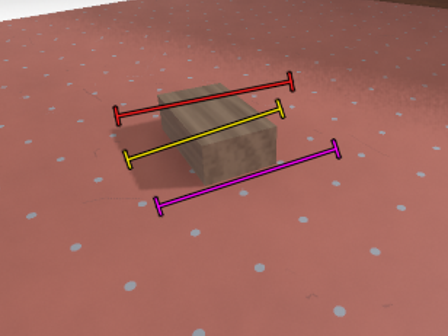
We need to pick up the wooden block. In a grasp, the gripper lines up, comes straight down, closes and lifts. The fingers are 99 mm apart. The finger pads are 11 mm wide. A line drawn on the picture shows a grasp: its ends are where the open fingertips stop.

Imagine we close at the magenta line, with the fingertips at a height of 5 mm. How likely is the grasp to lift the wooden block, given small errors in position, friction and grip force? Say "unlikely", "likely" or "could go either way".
unlikely
